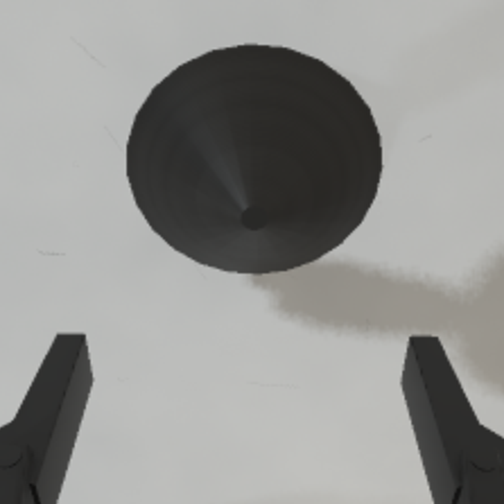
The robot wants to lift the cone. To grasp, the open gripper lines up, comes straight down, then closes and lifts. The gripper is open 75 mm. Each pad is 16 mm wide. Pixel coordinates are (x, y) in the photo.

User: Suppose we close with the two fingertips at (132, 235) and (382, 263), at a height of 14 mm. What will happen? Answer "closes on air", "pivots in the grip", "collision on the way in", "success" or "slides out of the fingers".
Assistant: slides out of the fingers
